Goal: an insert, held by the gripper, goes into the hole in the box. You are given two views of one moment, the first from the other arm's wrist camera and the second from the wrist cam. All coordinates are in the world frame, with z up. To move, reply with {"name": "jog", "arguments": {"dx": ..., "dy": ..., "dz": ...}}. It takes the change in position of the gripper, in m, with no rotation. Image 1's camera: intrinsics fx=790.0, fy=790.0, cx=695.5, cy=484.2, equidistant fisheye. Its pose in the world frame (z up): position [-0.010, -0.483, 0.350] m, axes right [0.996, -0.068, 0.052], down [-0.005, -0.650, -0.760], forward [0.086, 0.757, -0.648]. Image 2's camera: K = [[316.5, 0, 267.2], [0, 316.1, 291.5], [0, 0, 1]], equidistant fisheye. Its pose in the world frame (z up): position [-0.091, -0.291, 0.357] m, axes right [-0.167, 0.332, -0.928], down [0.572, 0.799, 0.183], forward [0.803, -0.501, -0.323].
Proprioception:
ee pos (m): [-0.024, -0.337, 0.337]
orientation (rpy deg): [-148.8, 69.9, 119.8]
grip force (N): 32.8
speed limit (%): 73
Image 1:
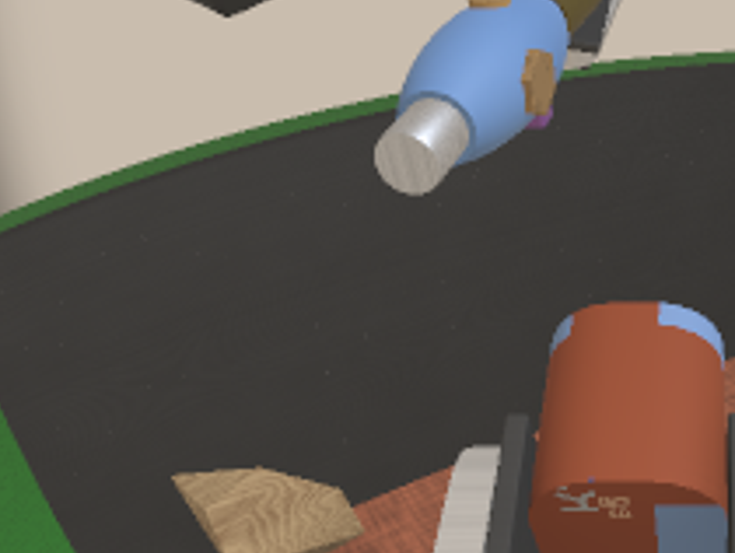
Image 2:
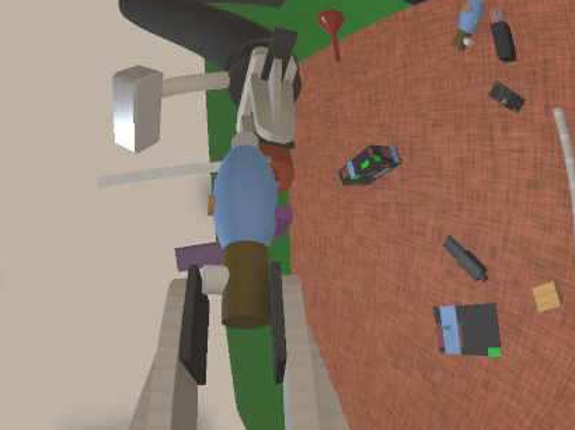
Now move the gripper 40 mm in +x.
{"name": "jog", "arguments": {"dx": 0.040, "dy": 0.000, "dz": 0.000}}
